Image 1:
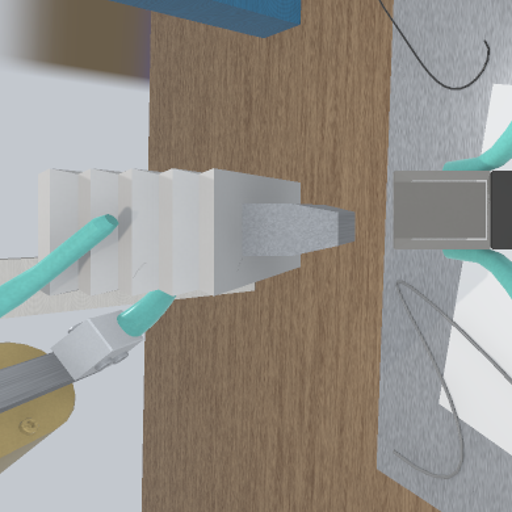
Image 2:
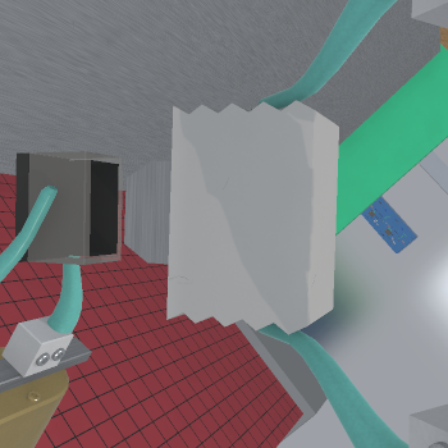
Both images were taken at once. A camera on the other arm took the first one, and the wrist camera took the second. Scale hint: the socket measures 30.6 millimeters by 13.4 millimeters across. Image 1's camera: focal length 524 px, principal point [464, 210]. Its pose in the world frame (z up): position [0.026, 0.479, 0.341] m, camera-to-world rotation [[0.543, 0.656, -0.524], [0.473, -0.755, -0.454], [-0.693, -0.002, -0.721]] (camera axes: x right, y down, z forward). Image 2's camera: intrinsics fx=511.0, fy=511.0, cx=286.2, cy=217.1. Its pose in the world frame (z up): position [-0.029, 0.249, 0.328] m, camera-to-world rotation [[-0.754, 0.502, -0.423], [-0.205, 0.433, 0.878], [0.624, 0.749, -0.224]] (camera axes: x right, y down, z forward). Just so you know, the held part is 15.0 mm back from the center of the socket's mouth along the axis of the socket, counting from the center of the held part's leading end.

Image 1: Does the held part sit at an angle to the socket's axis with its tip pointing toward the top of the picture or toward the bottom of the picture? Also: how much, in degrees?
0.0 deg

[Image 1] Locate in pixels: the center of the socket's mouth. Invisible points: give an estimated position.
[403, 210]

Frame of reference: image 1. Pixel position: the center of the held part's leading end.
[347, 227]

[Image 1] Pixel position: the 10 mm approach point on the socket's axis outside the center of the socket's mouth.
[366, 210]

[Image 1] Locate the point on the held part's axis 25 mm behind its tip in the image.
[254, 227]

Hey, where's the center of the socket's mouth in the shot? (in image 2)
[104, 208]

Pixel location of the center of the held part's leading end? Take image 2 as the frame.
[133, 211]

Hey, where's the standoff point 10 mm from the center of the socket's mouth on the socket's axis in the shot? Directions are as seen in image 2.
[130, 209]

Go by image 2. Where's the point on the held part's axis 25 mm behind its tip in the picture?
[205, 213]

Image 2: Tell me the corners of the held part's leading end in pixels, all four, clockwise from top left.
[126, 178], [142, 180], [141, 242], [124, 243]

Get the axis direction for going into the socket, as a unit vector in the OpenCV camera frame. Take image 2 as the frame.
[-0.94, -0.02, 0.34]

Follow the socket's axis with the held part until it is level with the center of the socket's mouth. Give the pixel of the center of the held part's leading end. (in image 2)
[94, 210]

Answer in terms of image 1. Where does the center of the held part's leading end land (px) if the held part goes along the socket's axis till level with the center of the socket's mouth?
[402, 227]
